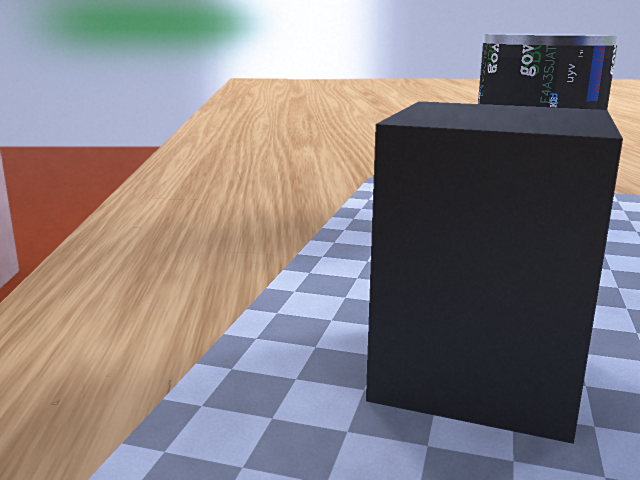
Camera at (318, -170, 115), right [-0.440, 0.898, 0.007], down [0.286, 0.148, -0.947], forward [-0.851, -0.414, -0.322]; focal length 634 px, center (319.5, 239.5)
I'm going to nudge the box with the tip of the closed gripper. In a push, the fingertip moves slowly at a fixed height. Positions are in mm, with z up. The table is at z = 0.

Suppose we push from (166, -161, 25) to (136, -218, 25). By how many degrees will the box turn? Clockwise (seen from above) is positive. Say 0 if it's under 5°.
17
